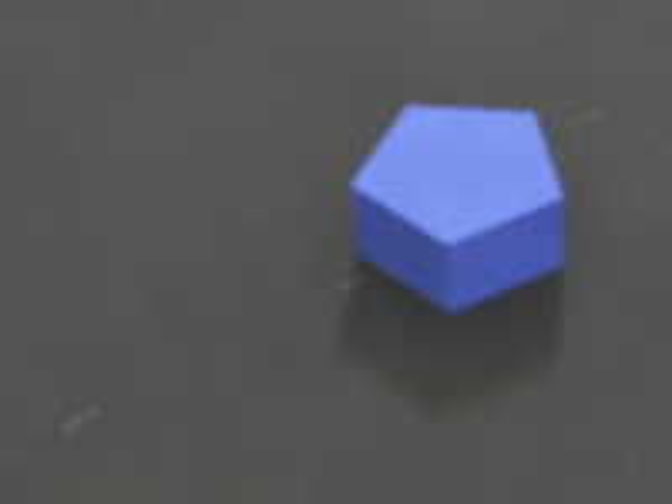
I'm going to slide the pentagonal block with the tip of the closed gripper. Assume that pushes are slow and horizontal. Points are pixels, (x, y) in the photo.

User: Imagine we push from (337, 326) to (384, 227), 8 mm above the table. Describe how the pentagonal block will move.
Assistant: It slides, and turns clockwise by about 25° (seen from above).
